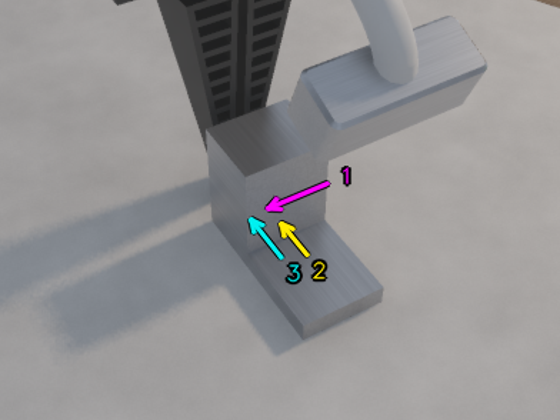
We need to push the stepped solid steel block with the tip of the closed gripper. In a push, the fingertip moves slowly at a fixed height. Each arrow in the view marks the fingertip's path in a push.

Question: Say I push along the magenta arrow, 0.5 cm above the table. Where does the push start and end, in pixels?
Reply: From (327, 183) to (268, 208)

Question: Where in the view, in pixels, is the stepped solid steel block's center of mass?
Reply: (276, 201)

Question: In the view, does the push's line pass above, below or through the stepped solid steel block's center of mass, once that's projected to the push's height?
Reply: Above it

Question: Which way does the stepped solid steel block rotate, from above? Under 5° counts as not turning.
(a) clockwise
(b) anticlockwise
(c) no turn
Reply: b
